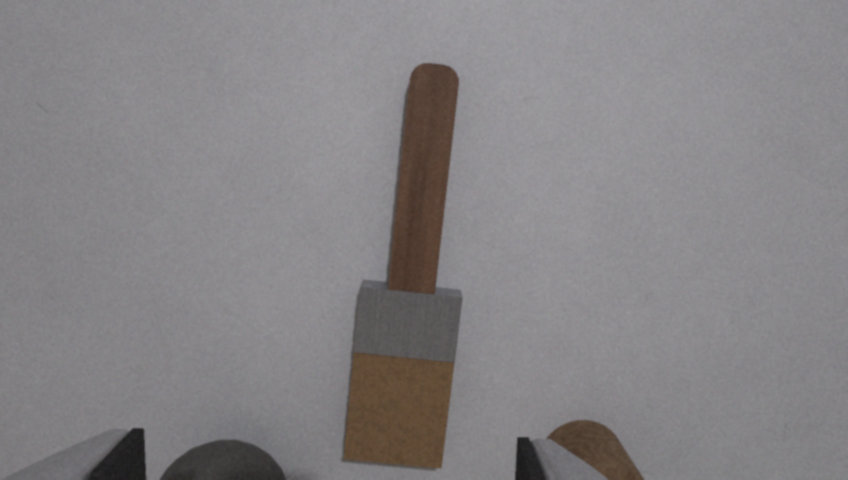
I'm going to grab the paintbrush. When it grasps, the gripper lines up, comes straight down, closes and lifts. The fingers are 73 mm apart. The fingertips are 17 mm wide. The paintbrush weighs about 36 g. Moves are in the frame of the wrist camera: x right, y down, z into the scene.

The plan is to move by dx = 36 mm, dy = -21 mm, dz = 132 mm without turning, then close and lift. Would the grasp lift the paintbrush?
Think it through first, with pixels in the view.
Open fingertips: (374, 301) and (559, 306)
Their height above the table: 4 mm
Way in: a finger hits the paintbrush at (367, 327).
Answer: No

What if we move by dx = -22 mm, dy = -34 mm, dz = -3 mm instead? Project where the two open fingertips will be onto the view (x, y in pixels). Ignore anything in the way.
(29, 294) and (405, 304)

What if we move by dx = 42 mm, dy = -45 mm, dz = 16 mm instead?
(365, 241) and (693, 250)

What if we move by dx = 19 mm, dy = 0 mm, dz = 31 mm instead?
(278, 424) and (576, 431)

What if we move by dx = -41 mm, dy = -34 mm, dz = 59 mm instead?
(88, 277) and (344, 283)
